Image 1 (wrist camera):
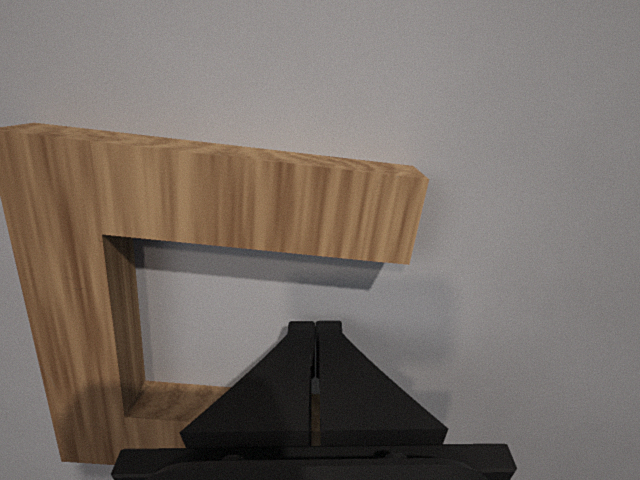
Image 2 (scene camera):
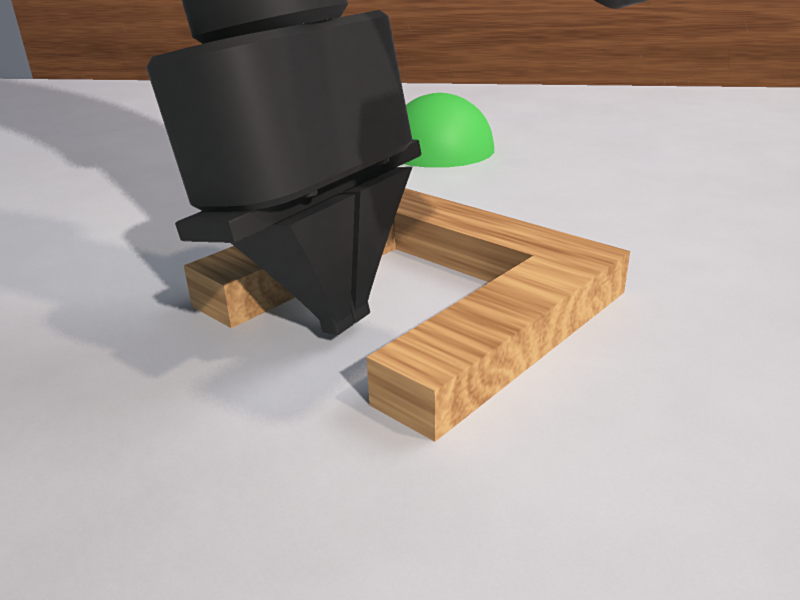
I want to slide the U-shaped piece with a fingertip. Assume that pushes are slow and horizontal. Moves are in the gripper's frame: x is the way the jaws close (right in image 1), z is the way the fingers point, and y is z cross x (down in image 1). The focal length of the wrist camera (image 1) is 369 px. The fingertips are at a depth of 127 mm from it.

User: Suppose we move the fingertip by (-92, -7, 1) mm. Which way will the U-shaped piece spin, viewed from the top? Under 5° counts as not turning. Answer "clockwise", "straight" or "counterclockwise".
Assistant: straight
